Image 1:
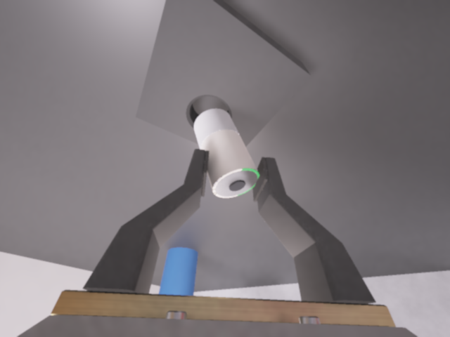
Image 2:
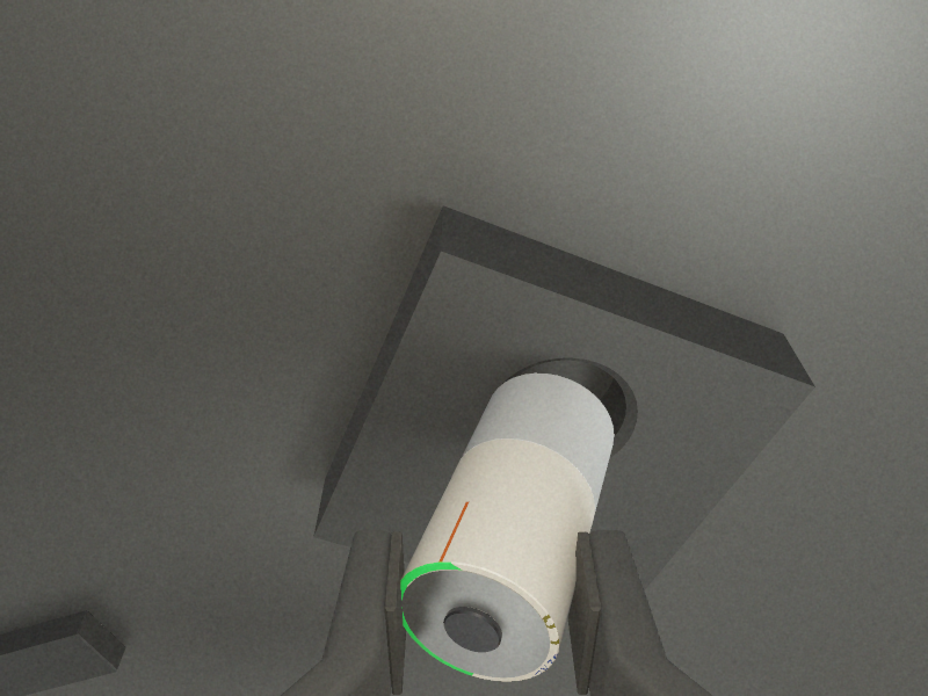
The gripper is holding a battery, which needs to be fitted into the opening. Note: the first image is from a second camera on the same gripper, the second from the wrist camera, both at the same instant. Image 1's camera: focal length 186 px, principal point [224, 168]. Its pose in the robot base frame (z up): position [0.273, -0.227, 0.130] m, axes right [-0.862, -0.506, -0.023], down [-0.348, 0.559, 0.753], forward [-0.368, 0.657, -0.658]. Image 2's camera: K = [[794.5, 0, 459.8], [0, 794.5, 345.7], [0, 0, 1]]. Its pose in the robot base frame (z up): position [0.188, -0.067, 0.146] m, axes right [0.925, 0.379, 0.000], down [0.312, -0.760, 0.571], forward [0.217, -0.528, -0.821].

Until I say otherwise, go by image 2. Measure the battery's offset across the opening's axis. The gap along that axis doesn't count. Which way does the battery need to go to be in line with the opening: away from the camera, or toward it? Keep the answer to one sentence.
It needs to go away from the camera.
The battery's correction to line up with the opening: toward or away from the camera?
Away
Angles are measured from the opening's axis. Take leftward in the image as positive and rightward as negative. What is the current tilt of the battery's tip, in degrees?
-18°
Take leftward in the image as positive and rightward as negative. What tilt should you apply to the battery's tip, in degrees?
18°
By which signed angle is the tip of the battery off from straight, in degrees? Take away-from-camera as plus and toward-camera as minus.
+5°
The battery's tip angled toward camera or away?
away
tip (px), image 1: [212, 125]
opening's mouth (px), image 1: [209, 116]
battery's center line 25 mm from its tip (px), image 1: [223, 151]
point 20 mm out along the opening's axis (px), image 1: [206, 135]
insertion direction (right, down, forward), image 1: [0.02, -0.75, 0.66]
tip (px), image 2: [549, 426]
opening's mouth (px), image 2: [561, 419]
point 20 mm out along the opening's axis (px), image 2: [572, 488]
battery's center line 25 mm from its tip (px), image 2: [516, 512]
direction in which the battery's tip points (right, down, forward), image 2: [0.32, -0.52, 0.79]
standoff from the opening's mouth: 5.3 mm
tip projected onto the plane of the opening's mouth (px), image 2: [546, 409]
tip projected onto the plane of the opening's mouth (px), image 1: [213, 120]
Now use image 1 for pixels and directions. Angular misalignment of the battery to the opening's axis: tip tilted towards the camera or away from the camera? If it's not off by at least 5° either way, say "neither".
neither
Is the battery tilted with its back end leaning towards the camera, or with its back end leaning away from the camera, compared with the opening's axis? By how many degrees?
1° away
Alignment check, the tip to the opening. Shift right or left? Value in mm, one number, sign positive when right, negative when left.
-3.3
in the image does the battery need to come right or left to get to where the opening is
left
